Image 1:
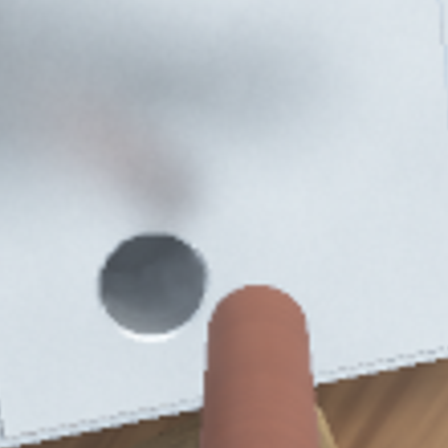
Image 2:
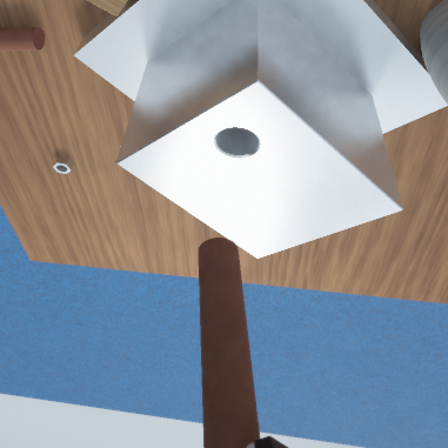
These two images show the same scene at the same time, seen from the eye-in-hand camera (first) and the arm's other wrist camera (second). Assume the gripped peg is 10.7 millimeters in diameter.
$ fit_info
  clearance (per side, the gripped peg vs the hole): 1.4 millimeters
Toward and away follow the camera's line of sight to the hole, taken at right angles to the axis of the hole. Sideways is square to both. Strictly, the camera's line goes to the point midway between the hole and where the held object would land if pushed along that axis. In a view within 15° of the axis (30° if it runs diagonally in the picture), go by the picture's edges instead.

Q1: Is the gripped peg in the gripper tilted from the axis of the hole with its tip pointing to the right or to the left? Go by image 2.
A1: Left
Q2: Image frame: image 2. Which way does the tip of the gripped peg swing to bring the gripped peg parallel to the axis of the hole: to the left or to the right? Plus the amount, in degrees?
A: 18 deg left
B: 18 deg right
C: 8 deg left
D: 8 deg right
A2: D
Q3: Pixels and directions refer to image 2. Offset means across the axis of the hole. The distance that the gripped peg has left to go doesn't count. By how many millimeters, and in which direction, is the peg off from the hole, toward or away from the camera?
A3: 7.2 mm away from the camera
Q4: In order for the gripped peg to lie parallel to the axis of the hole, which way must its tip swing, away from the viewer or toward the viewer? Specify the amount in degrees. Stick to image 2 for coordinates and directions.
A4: 9 deg toward
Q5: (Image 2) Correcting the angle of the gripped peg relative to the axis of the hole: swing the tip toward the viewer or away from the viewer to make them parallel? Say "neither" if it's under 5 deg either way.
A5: Toward
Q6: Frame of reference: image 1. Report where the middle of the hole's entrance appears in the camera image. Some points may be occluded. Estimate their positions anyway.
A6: (153, 286)
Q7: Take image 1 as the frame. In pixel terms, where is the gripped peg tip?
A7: (257, 331)
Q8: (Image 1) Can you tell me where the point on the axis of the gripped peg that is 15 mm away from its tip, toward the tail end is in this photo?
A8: (258, 387)
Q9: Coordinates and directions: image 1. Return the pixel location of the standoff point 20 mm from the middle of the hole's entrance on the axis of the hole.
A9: (178, 338)
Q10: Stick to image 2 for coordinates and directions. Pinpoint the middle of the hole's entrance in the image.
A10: (237, 143)
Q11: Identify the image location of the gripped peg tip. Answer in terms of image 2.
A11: (218, 250)
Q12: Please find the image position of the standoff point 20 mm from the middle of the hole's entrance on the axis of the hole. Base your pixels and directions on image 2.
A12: (233, 201)
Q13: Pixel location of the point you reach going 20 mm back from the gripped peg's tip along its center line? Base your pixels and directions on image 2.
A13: (224, 332)
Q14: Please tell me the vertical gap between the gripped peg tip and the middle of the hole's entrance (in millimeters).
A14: 30.3
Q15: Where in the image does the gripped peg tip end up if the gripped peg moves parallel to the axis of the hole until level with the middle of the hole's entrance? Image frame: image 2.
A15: (225, 156)
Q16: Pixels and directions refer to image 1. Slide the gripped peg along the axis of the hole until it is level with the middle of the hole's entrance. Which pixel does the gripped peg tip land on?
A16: (208, 254)
